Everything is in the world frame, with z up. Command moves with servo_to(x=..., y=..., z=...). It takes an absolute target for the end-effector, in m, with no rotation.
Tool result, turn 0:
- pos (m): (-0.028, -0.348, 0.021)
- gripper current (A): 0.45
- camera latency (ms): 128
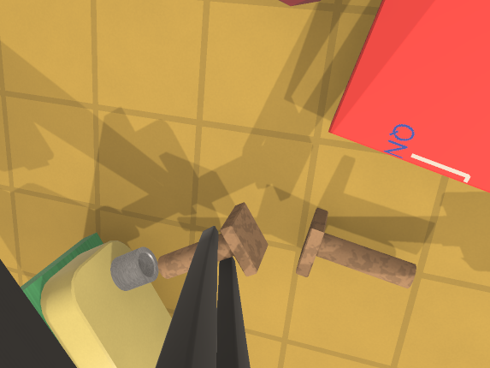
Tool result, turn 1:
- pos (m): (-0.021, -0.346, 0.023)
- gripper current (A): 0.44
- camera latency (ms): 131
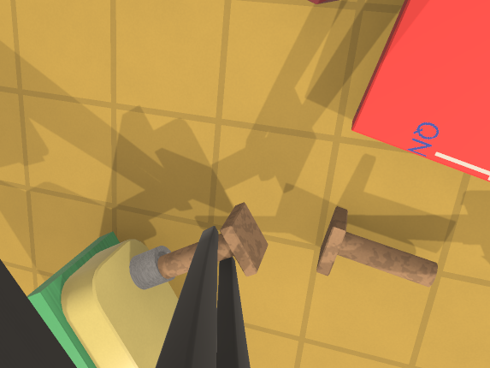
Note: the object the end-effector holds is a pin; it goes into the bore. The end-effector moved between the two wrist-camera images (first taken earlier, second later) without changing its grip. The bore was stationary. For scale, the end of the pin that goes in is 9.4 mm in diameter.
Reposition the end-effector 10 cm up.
servo_to(x=-0.021, y=-0.346, z=0.123)

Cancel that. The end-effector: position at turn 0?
(-0.028, -0.348, 0.021)
